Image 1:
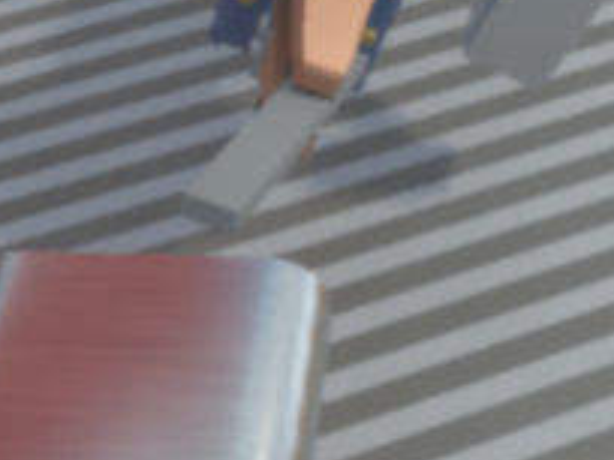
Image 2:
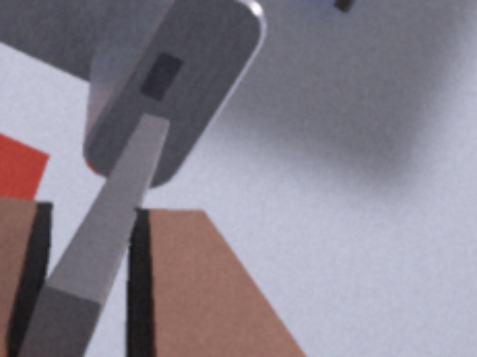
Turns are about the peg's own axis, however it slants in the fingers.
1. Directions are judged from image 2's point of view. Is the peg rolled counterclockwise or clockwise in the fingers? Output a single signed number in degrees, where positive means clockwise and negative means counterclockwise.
11
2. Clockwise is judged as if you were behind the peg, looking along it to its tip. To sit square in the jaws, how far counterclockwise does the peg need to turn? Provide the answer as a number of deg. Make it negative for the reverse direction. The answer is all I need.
11
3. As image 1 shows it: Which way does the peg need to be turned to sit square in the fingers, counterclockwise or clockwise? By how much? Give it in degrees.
clockwise, 11°
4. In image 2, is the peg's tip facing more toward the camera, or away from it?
away
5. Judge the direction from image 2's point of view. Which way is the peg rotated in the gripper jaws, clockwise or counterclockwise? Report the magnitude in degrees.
clockwise, 11°
